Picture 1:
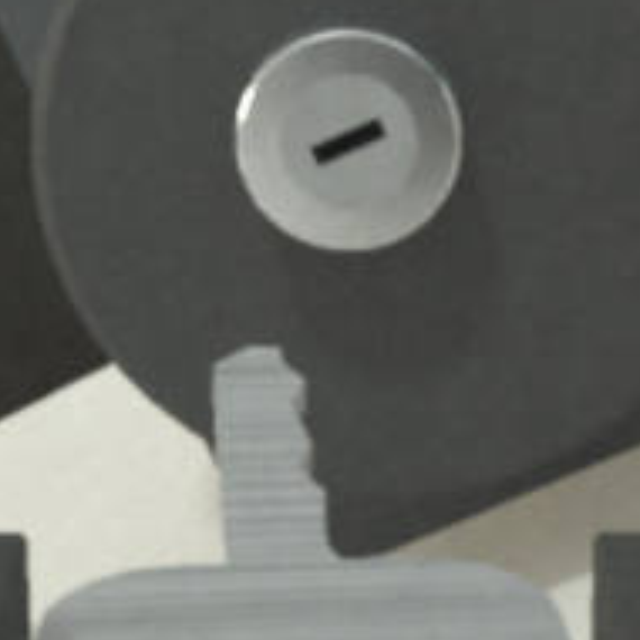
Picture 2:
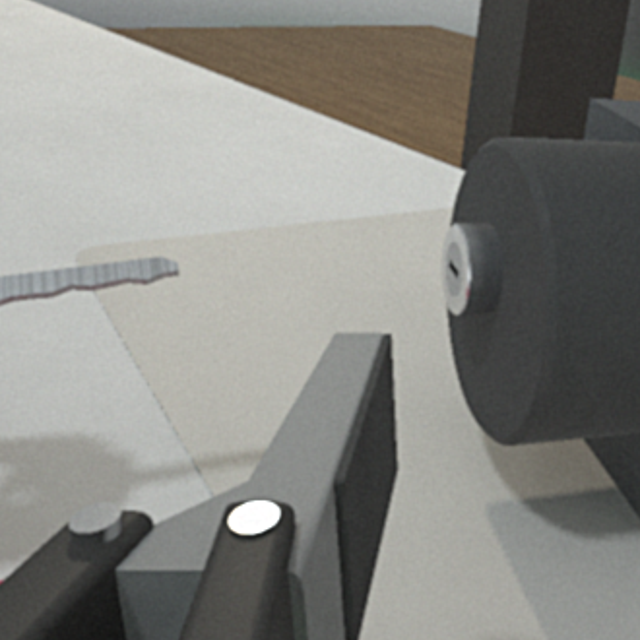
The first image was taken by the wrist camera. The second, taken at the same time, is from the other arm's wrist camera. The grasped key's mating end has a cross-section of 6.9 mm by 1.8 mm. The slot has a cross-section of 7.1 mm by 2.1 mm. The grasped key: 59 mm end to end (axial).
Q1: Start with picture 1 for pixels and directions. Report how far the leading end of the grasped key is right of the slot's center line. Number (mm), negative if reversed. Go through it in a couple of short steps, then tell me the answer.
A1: Leading end at x=264, y=359, slot at x=348, y=142
Gap along the axis ≈ 59.4 mm
Pushed straight in, it lands at x=308, y=168
Its miss has a component of 40.2 px left
Scale that way ≈ 10.69 px/mm
Offset = 40.2 / 10.69 = 3.8 mm
Answer: -3.8

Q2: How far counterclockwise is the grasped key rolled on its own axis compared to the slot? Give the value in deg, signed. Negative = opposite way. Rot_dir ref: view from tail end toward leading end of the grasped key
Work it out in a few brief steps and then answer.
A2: Across its leading end, its midline runs from x=248, y=360 to x=279, y=359
Matched to the slot, that would run from x=250, y=366 to x=277, y=353
So it's rolled about 25° clockwise
Answer: -25

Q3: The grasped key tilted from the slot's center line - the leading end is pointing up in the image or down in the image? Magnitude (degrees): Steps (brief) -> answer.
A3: Leading end at x=264, y=359
30 mm back along its center line: x=288, y=555
If it were straight, that would be at x=225, y=528
The difference has a component of 27.6 px down in the image
At about 17.61 px/mm, that's 27.6 / 17.61 = 1.6 mm
Its tail end leans asin(1.6 / 30) = 3° that way, so its leading end points up in the image
Answer: Up, 3 degrees

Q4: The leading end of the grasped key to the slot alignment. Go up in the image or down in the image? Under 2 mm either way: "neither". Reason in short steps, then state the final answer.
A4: Leading end at x=264, y=359, slot at x=348, y=142
Gap along the axis ≈ 59.4 mm
Pushed straight in, it lands at x=308, y=168
Its miss has a component of 26.5 px down in the image
Scale that way ≈ 10.46 px/mm
Offset = 26.5 / 10.46 = 2.5 mm
Answer: Up

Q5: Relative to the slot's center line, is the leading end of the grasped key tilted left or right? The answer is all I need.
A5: Left

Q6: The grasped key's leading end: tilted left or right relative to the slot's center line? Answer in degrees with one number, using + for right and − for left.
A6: -7

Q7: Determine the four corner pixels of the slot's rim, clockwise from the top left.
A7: x=309, y=147, x=378, y=116, x=387, y=136, x=318, y=167

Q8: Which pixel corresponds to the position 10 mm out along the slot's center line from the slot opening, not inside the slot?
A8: x=344, y=165

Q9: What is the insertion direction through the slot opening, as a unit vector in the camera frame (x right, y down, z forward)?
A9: [0.03, -0.18, 0.98]

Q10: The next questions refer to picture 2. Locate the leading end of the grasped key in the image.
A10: x=178, y=269

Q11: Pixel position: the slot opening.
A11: x=453, y=269

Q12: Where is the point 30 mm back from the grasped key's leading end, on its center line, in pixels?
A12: x=16, y=290

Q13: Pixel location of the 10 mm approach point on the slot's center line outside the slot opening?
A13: x=411, y=270

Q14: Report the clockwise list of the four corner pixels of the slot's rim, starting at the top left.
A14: x=450, y=259, x=458, y=271, x=457, y=279, x=449, y=267

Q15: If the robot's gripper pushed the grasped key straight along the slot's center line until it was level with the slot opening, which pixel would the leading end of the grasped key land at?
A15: x=448, y=264

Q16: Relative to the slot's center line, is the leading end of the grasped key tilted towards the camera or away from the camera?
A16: Away

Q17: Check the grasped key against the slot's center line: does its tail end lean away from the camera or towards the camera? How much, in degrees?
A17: Towards, 2 degrees
